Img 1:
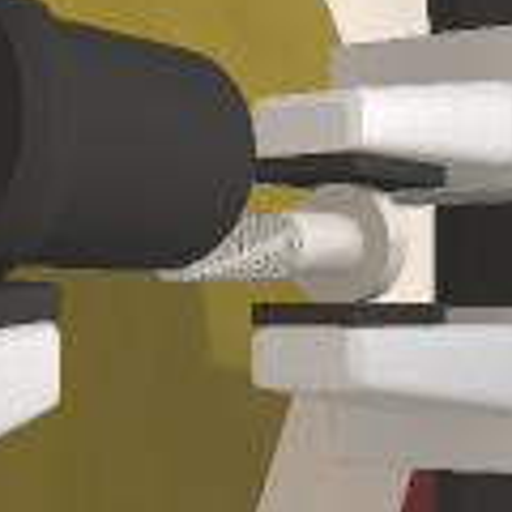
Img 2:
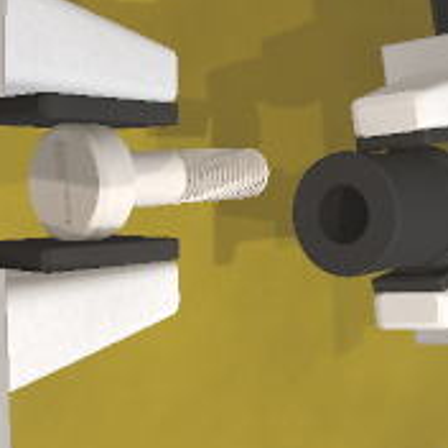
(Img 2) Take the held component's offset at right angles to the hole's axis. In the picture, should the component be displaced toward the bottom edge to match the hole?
Yes
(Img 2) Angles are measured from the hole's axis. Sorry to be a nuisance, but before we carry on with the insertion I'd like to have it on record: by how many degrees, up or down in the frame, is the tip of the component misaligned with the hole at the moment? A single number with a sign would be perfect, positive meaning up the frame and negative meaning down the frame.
+2°
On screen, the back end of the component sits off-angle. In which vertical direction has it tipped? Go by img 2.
Down
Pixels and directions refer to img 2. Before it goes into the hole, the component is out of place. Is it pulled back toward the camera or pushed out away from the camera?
Pushed out
